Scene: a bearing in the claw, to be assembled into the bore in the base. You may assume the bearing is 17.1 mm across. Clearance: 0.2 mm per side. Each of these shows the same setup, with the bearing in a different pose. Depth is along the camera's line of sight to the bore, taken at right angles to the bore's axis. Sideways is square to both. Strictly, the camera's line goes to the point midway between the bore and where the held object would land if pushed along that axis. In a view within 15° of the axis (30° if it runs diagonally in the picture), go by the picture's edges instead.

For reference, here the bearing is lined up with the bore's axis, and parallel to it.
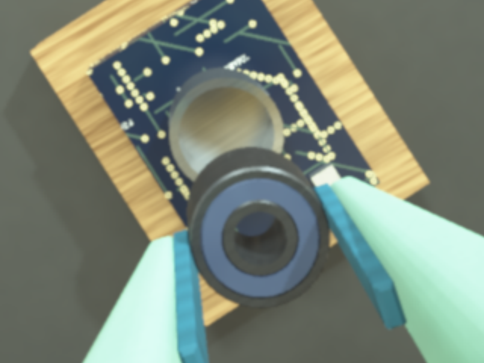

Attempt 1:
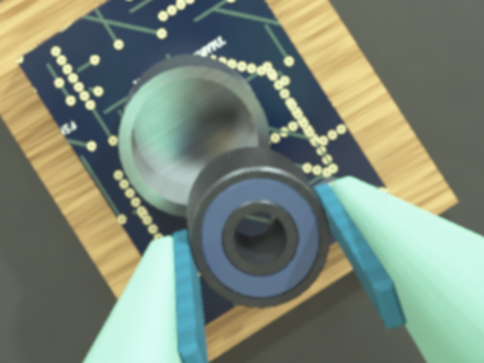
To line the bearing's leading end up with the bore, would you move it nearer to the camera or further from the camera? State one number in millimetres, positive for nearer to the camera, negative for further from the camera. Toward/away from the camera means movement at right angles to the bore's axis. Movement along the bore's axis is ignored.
+10
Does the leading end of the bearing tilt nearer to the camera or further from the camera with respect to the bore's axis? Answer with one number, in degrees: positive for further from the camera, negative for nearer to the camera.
0
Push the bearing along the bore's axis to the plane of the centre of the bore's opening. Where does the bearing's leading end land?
[247, 200]

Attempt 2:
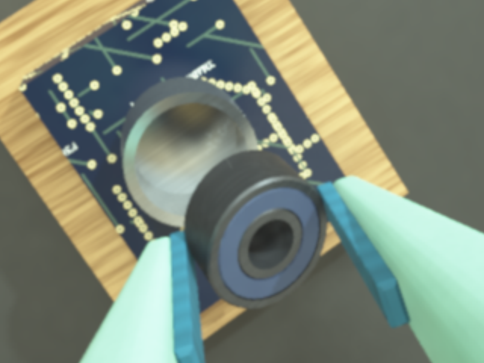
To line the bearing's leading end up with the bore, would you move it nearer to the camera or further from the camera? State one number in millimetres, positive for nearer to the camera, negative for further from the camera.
+3
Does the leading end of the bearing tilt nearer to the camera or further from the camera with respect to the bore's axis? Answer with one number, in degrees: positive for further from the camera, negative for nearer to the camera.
-12
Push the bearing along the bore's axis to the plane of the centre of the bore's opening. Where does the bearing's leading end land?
[221, 168]

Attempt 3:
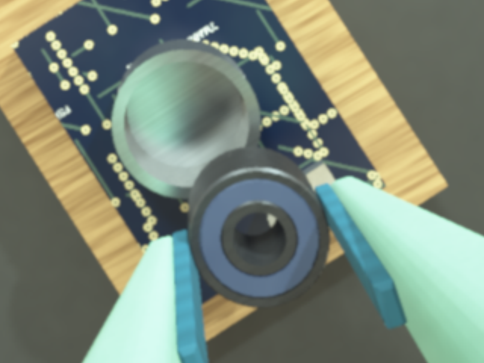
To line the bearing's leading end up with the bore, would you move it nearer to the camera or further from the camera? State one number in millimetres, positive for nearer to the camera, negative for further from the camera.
+12
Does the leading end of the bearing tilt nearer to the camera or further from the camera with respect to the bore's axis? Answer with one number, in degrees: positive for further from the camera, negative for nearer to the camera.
0
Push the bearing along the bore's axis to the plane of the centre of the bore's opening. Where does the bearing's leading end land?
[247, 196]

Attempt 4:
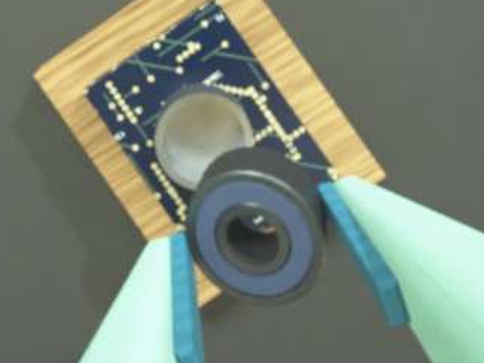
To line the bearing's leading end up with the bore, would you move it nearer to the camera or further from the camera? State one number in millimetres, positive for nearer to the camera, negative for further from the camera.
-6
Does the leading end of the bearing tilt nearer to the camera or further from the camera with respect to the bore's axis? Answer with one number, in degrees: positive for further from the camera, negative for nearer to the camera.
-1
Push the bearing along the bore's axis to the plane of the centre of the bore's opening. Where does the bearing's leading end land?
[222, 105]

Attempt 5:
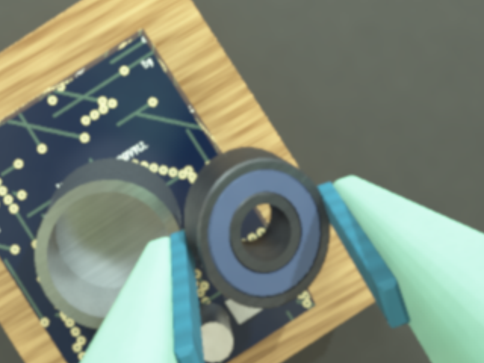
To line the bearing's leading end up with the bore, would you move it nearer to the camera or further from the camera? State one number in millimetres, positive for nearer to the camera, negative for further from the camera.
-7
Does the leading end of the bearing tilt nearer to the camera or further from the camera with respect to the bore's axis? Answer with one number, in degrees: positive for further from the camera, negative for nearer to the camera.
+8
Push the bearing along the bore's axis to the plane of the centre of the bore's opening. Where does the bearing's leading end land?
[242, 199]

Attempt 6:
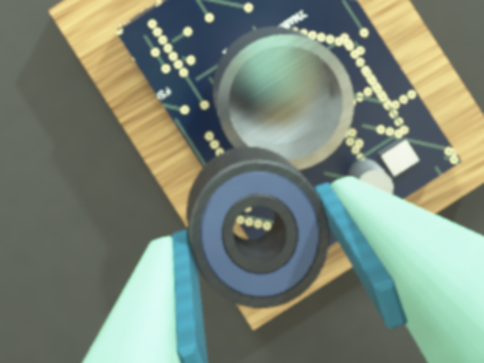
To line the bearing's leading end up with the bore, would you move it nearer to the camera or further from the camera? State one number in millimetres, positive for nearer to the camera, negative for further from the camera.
+7
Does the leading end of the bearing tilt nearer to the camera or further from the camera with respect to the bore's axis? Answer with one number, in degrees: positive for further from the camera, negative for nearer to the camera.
+6
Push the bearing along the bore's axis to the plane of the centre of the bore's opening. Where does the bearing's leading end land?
[238, 175]

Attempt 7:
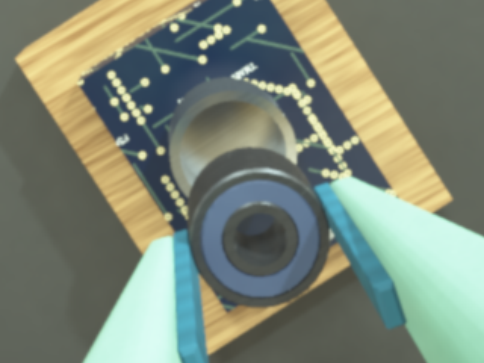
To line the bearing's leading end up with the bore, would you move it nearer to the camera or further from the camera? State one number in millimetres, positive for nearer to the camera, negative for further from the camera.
0
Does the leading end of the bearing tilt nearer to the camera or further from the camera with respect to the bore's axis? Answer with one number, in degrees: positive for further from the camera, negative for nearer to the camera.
0
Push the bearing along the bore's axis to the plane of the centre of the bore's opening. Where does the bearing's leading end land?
[232, 154]
